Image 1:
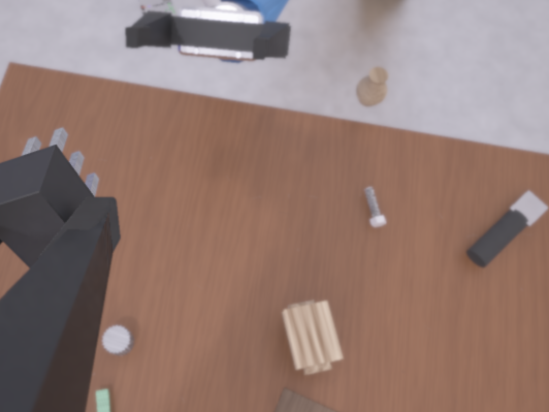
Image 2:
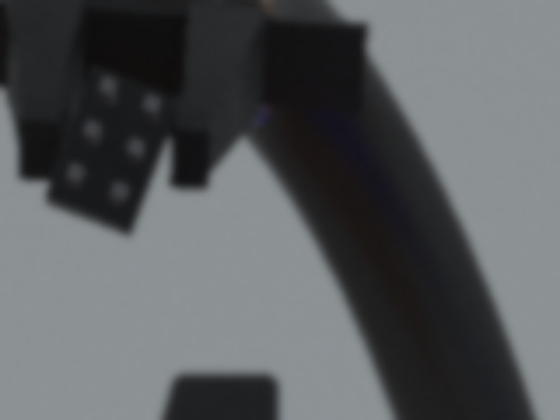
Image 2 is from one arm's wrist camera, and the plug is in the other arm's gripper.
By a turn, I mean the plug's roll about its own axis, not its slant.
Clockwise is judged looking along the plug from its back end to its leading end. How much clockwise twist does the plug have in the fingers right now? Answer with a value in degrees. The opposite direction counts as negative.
-18
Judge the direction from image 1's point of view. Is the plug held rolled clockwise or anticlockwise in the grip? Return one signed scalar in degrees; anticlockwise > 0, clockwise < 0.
18
